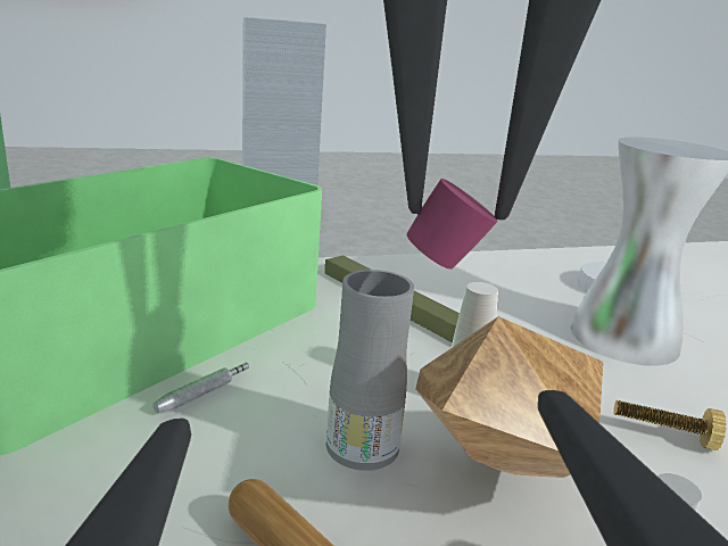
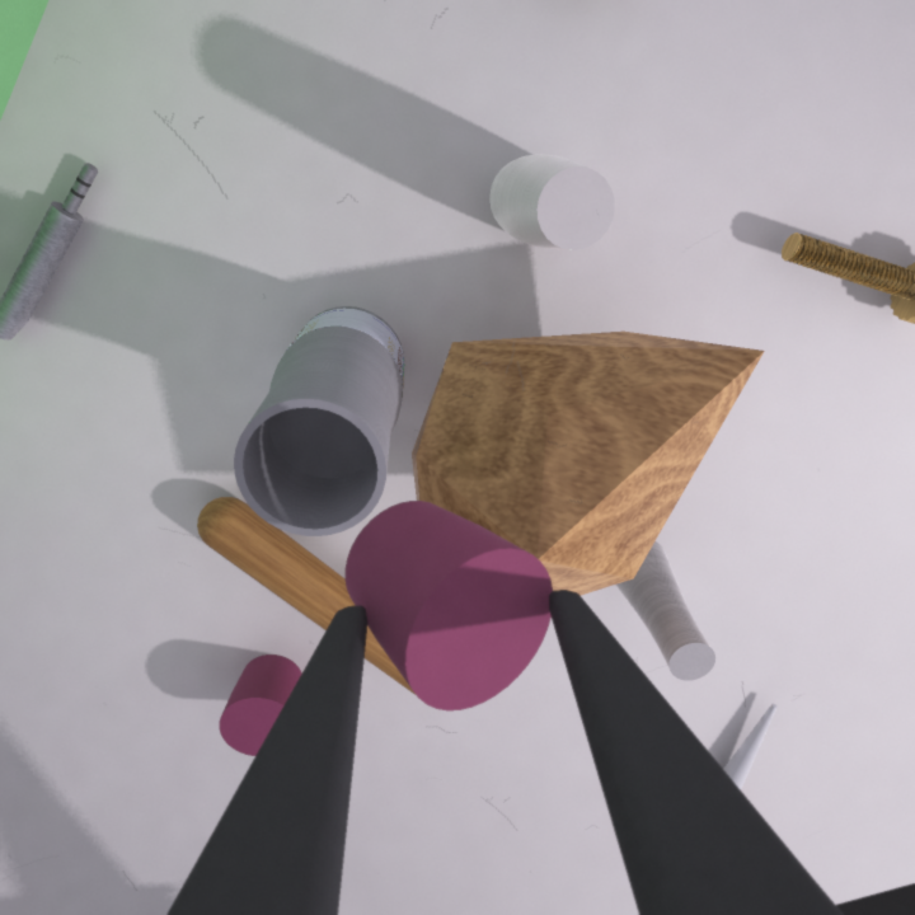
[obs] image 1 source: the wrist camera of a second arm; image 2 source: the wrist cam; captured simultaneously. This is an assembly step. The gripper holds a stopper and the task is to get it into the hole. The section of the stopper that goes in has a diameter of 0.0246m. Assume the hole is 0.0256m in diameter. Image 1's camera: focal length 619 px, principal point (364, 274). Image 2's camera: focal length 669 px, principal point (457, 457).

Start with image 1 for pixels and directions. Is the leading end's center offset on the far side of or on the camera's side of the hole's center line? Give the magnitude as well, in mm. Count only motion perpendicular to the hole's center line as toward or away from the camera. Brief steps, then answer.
Image 1: leading end at (429, 250), hole at (378, 283)
Image 2: leading end at (403, 559), hole at (310, 470)
Let g be the gap along the axis, d the offset away from image 1's camera, and s the offset to the right in image 1
s ≈ 18.4 mm
In image 1 it looks 14.2 mm out along the axis: 0.92 g + 0.39 d - 0.02 s = 14.2
In image 2 it looks 9.5 mm out along the axis: 0.43 g - 0.86 d - 0.27 s = 9.5
Solving: g = 18.9 mm, d = -7.3 mm
So: camera's side, 7.3 mm
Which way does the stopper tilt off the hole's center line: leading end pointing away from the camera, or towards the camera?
towards
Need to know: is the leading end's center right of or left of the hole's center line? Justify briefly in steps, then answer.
Leading end at (429, 250), hole at (378, 283)
Gap along the axis ≈ 18.9 mm
Pushed straight in, it lands at (423, 295)
Its miss has a component of 46.5 px right
Scale that way ≈ 2.52 px/mm
Offset = 46.5 / 2.52 = 18.5 mm
So: right
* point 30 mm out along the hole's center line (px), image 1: (385, 211)
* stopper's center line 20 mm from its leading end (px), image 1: (462, 208)
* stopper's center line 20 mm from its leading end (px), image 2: (468, 617)
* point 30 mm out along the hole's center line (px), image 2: (282, 552)
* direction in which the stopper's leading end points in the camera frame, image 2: [-0.55, -0.31, 0.78]
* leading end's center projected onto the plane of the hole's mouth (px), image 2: (405, 509)
